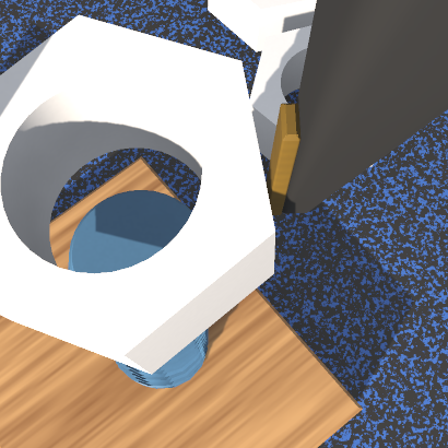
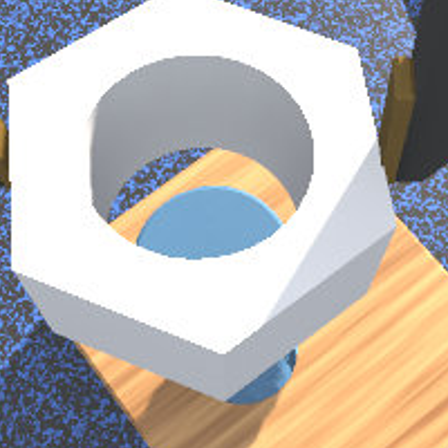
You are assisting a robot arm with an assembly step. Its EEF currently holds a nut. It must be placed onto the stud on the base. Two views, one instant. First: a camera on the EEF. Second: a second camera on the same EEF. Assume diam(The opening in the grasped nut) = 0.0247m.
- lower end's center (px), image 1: (130, 225)
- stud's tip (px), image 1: (138, 252)
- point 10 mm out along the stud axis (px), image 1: (132, 229)
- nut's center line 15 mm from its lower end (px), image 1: (109, 189)
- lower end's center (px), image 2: (203, 231)
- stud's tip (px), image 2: (211, 259)
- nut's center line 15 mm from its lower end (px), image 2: (199, 175)
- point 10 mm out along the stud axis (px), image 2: (203, 235)
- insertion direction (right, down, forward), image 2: [0.03, 0.32, 0.95]
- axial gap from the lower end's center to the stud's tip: 11.5 mm
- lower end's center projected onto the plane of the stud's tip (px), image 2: (212, 259)
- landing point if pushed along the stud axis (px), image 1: (137, 252)

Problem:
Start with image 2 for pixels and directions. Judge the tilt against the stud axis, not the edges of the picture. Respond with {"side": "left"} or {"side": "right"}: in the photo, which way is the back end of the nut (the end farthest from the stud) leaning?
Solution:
{"side": "right"}

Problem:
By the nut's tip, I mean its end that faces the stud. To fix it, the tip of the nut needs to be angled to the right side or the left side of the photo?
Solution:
It needs to be angled to the right side.

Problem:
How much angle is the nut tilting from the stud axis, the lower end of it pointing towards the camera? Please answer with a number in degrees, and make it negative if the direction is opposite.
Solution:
3

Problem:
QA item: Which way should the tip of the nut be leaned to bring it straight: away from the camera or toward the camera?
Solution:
The tip should be leaned 3° away from the camera.

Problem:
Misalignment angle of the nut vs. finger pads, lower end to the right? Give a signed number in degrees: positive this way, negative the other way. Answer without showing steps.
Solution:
-5

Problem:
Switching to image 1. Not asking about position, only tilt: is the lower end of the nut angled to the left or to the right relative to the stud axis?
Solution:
right

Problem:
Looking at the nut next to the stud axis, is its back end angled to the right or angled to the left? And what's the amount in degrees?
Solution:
6° left
